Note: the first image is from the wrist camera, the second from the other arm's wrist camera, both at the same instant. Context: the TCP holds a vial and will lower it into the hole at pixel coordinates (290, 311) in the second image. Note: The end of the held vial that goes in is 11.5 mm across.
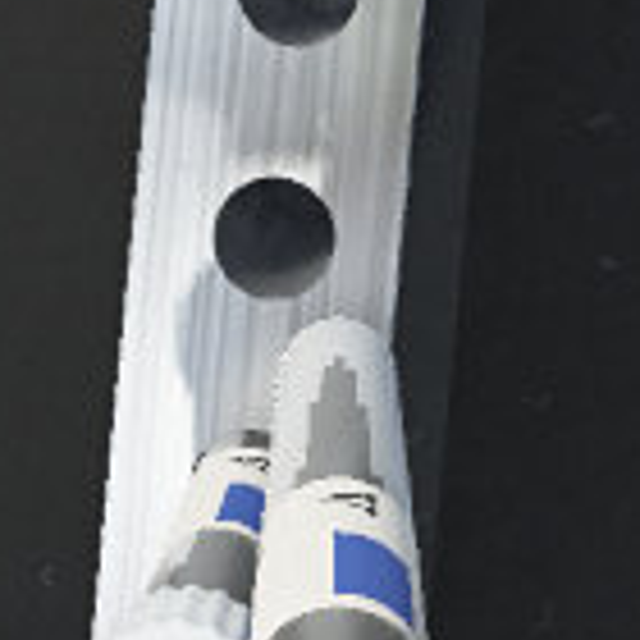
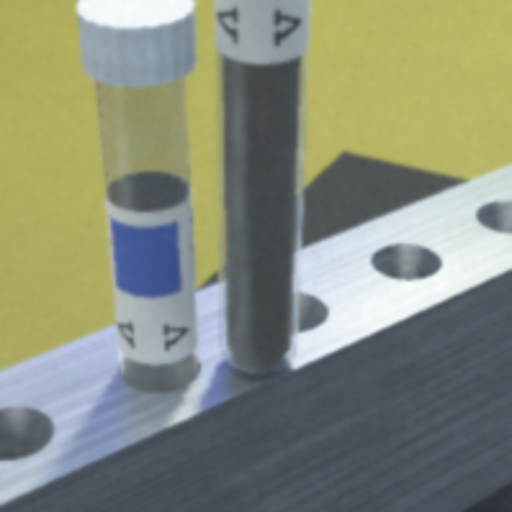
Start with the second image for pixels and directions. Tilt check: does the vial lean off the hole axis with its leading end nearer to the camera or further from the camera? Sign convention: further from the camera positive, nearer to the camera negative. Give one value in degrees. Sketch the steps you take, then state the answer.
If it were straight, the vial would be seen about 54° from end-on
It's seen about 51° from end-on
Its back end leans 54 - 51 = 3° nearer to the camera, so its leading end points further from the camera
Final answer: +3
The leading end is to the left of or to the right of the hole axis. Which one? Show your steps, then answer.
Leading end at [258, 351], hole at [290, 311]
Gap along the axis ≈ 1.9 mm
Pushed straight in, it lands at [258, 361]
Its miss has a component of 32.0 px to the left
Scale that way ≈ 6.5 px/mm
Offset = 32.0 / 6.5 = 4.9 mm
Final answer: Left
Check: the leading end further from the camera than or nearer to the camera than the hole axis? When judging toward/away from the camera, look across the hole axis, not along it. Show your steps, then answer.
Leading end at [258, 351], hole at [290, 311]
Gap along the axis ≈ 1.9 mm
Pushed straight in, it lands at [258, 361]
Its miss has a component of 49.6 px nearer to the camera
Scale that way ≈ 3.7 px/mm
Offset = 49.6 / 3.7 = 13.4 mm
Final answer: Nearer
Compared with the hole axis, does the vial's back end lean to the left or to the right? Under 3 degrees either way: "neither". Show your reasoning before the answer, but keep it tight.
Leading end at [258, 351]
50 mm back along its center line: [261, 39]
If it were straight, that would be at [255, 29]
The difference has a component of 6.3 px to the right
At about 8.03 px/mm, that's 6.3 / 8.03 = 0.8 mm
Its back end leans asin(0.8 / 50) = 1° that way, so its leading end points to the left
Final answer: neither
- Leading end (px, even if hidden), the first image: [338, 375]
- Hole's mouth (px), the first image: [273, 238]
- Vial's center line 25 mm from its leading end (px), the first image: [338, 454]
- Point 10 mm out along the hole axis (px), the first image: [264, 256]
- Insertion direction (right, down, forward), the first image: [0.05, 0.03, 1.00]
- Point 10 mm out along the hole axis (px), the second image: [291, 257]
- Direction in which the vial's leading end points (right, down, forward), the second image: [-0.02, 0.77, 0.64]
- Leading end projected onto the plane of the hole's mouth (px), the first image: [339, 370]
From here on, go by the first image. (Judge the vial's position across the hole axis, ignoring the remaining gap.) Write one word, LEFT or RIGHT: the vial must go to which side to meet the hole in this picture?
LEFT
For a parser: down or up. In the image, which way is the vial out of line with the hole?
down
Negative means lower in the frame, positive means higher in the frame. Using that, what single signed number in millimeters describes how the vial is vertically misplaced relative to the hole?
-12.8 mm
